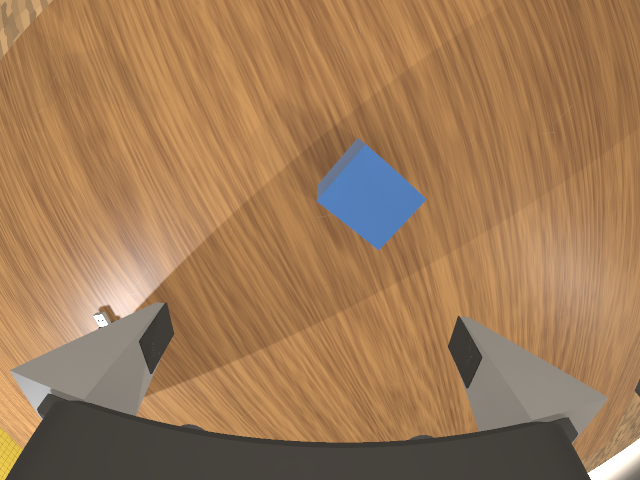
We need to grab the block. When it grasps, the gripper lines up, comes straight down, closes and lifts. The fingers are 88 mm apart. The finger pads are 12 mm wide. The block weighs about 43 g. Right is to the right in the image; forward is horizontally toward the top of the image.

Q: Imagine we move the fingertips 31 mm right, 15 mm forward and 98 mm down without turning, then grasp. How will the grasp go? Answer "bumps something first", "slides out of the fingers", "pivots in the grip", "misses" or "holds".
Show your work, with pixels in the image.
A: Open fingertips: [292, 190] and [446, 199]
Their height above the table: 8 mm
Way in: clear.
The fingers overlap it by 25 mm from their tips.
Width at the pads: 52 mm
Once gripped, the pads press on it about 10° from head-on.
Weight: about 43 g
Center of mass: [368, 191], 4 mm horizontally from the middle of where it's gripped
The pads can hold that.
Answer: holds
